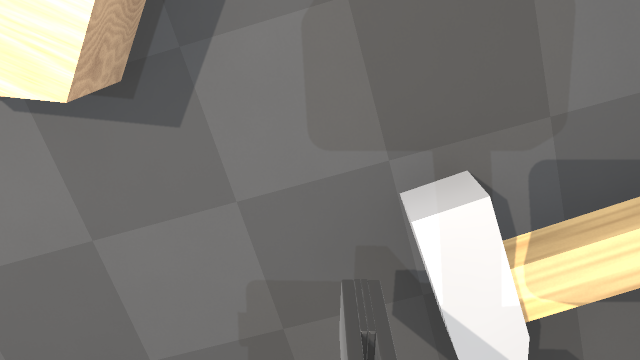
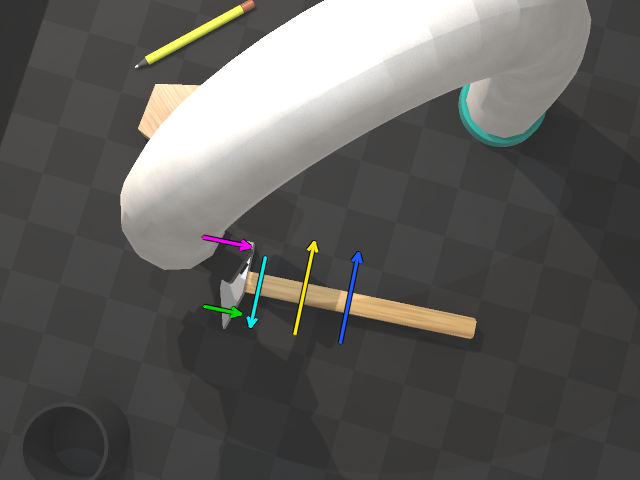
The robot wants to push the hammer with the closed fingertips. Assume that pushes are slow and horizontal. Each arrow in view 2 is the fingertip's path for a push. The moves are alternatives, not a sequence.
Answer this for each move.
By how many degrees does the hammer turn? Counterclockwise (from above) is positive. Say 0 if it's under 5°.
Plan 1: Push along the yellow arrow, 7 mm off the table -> 48
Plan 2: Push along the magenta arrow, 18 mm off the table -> -22
